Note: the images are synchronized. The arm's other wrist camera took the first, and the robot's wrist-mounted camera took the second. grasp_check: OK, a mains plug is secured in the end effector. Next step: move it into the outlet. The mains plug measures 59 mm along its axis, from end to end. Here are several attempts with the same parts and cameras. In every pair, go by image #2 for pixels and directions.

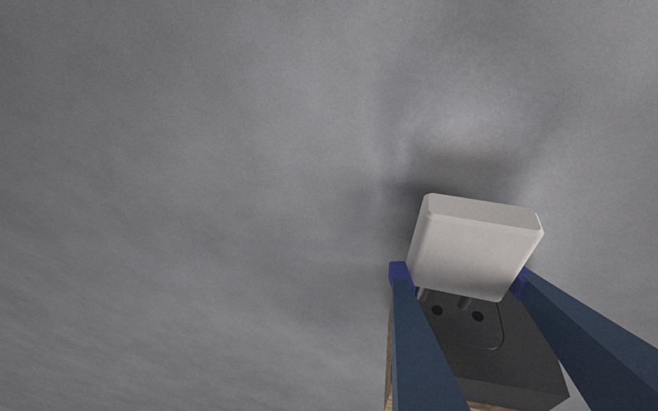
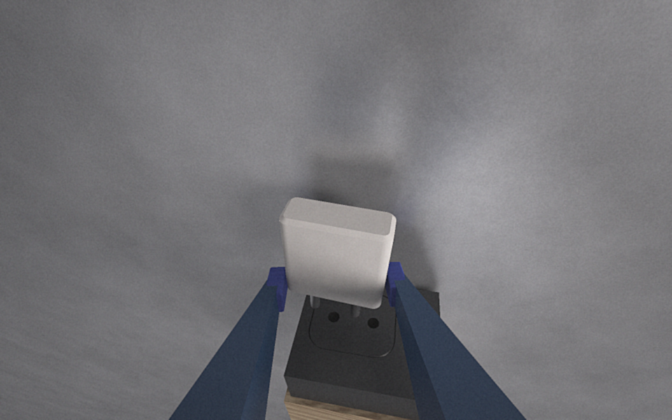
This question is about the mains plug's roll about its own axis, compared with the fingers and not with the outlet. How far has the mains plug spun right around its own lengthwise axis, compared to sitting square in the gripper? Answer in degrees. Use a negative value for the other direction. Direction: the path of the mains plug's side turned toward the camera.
-15
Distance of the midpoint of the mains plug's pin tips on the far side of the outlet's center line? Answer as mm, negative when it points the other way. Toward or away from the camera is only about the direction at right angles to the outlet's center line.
2.0
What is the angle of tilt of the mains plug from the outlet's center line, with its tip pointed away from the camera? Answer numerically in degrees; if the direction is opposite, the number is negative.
-3
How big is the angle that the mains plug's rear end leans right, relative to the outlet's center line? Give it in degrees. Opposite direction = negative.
3

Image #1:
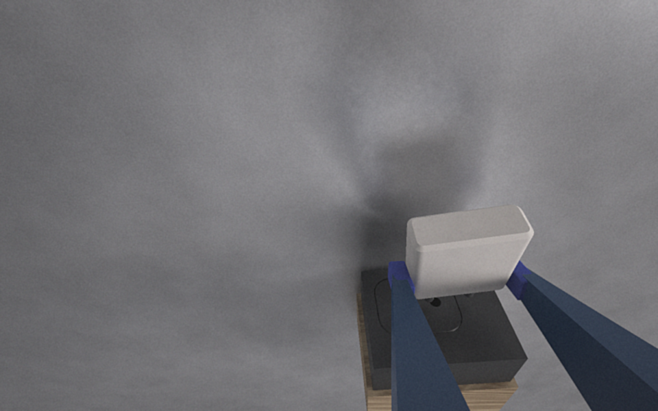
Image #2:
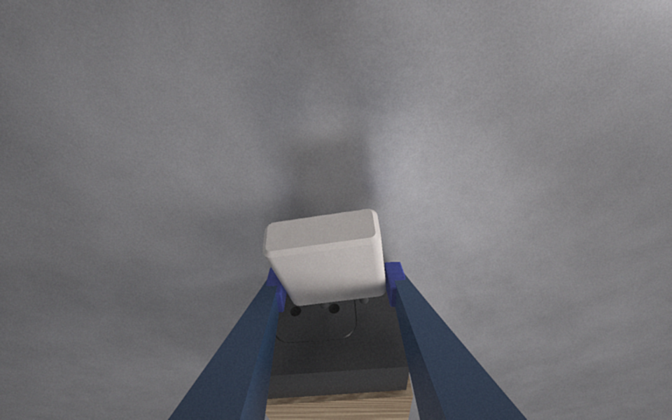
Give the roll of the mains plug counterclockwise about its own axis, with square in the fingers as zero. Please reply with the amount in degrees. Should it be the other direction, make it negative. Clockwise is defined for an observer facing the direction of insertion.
1
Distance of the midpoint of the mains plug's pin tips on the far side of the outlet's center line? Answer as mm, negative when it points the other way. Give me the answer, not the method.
-2.6
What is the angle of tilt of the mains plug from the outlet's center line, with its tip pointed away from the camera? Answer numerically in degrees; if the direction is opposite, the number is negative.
8
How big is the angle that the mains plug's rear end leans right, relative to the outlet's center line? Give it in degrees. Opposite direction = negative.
-6

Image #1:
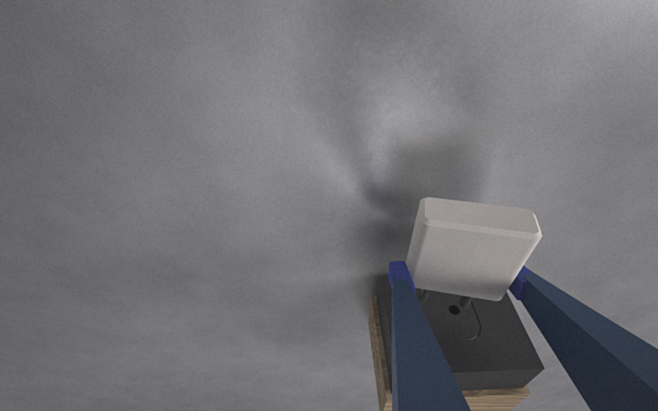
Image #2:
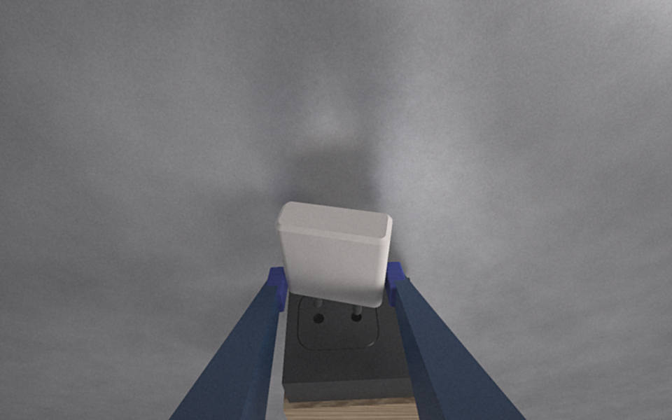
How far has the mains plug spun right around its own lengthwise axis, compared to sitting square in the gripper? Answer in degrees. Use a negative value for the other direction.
-14
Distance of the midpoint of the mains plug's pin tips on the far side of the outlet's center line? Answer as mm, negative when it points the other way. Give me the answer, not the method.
-2.1
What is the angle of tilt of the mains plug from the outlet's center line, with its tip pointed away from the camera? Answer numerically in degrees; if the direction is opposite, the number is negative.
0
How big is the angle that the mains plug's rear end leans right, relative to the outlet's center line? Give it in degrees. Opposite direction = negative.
0

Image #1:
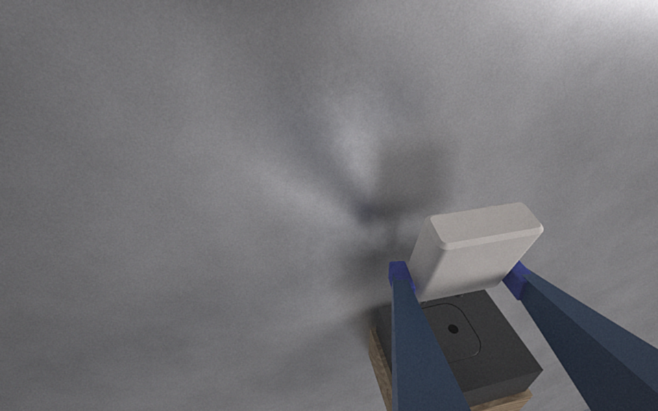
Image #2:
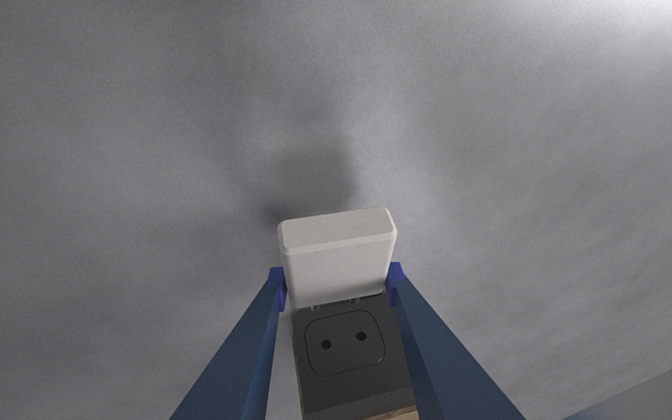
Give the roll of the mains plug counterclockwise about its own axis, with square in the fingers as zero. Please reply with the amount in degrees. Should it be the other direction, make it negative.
10
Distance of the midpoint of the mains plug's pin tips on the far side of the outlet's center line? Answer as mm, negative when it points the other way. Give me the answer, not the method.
2.1
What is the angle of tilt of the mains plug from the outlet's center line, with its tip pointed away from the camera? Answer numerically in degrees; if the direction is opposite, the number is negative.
9
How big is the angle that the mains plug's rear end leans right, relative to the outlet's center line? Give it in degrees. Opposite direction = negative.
3

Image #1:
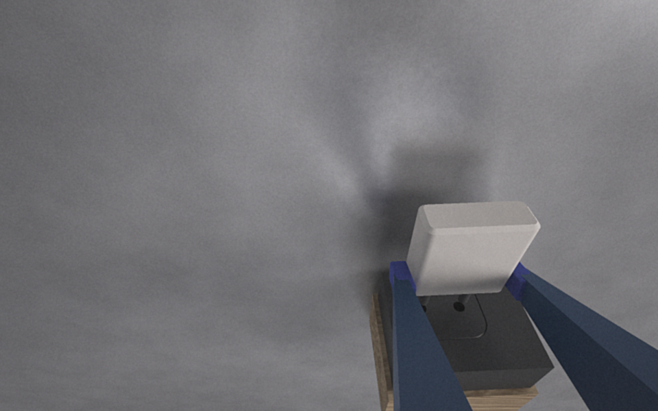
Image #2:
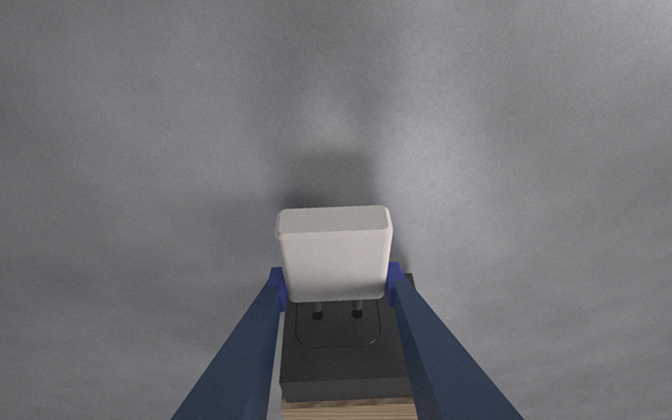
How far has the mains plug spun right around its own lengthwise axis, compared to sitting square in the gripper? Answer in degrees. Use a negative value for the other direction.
0
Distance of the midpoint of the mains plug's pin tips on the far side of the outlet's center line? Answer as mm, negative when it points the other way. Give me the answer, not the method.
0.0
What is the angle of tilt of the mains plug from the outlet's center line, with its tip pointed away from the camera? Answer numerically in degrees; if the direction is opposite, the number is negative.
0
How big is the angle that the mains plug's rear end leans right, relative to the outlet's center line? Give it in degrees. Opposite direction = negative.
0
